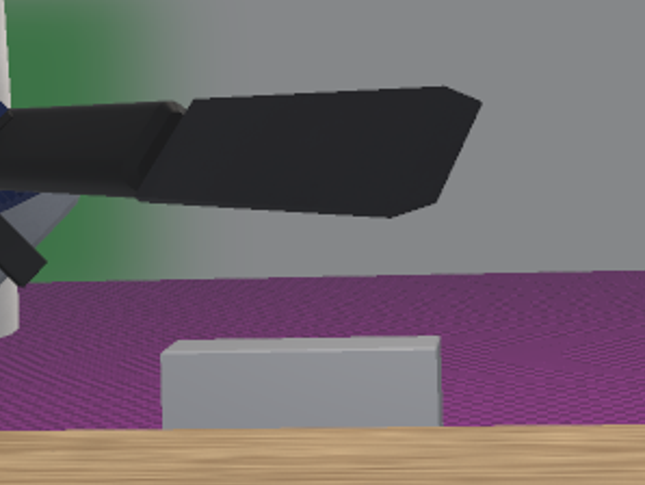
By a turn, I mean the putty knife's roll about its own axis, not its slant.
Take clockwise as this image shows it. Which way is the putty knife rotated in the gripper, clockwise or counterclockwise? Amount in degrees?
10.7 degrees counterclockwise
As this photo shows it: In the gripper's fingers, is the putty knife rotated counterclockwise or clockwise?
Counterclockwise
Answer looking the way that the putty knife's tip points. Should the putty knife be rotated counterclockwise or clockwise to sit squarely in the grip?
Counterclockwise
